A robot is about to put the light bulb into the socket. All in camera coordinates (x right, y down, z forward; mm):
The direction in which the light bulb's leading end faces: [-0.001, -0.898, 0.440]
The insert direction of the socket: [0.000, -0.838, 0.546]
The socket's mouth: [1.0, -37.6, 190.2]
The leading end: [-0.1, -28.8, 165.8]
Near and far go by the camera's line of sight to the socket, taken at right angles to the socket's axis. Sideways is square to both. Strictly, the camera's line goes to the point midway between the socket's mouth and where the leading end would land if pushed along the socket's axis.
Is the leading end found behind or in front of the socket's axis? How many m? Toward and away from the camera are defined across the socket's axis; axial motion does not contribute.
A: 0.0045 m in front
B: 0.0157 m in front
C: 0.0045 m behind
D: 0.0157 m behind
B
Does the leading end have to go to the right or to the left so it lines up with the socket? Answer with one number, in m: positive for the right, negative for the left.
0.0010
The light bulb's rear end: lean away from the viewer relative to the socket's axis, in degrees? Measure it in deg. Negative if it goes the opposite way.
7.0
